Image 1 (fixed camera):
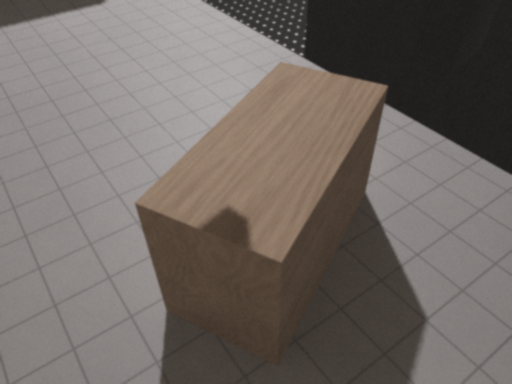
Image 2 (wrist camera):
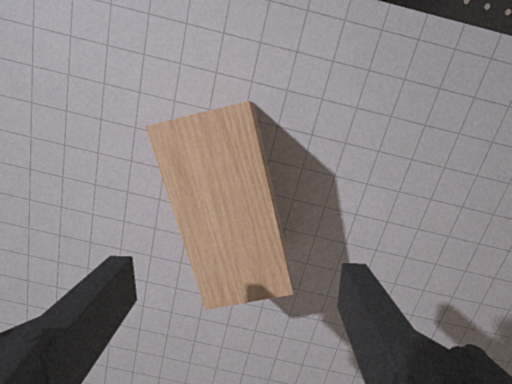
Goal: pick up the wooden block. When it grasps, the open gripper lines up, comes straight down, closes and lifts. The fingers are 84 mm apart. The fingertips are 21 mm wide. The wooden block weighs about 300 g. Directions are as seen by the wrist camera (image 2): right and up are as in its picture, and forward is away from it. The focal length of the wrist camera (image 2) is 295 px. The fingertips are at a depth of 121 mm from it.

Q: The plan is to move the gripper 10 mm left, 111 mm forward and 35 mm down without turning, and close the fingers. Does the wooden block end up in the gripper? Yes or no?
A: No

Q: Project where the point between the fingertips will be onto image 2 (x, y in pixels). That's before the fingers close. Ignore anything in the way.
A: [233, 283]
